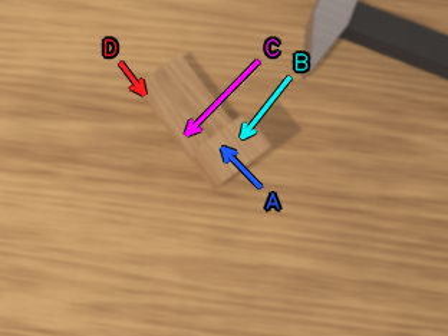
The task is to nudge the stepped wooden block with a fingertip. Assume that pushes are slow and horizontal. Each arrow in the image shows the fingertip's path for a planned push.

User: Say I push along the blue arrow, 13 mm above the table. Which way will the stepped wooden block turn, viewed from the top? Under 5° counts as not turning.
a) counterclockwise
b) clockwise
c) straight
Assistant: c
